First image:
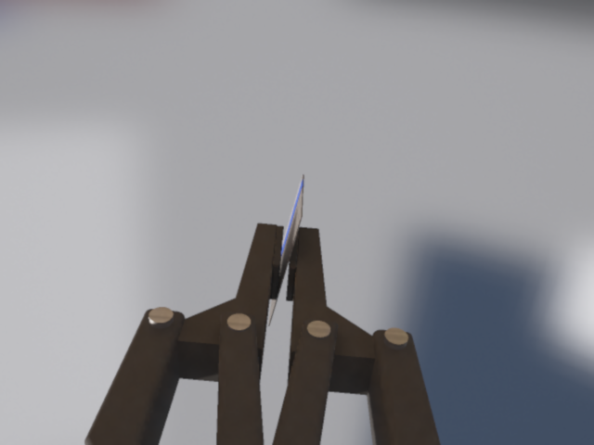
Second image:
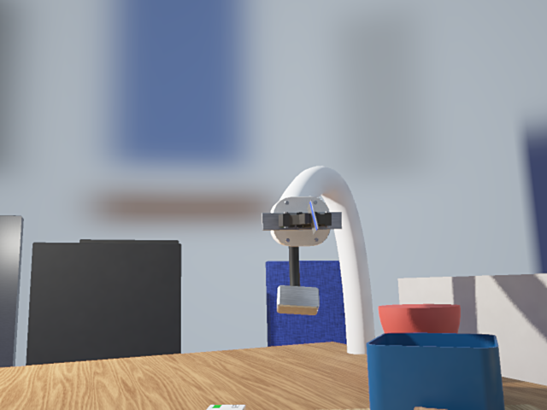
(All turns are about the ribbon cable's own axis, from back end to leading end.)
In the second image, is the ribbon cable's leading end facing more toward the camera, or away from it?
Toward
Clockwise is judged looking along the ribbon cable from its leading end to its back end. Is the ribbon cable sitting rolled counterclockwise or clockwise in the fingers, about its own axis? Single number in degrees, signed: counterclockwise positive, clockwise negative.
+10.1
